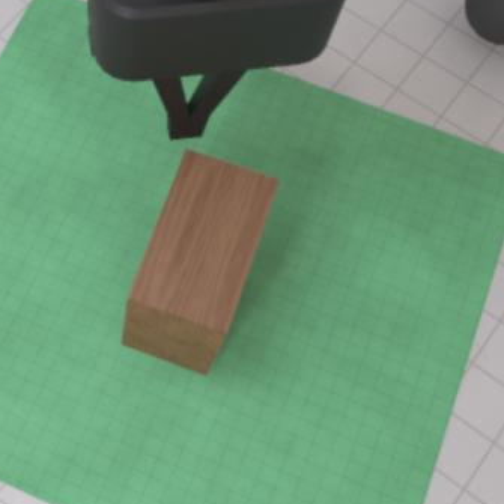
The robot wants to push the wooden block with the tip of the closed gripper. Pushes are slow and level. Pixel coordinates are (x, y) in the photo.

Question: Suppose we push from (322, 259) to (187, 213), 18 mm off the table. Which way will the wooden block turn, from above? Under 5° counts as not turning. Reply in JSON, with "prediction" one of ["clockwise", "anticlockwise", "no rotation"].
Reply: {"prediction": "anticlockwise"}
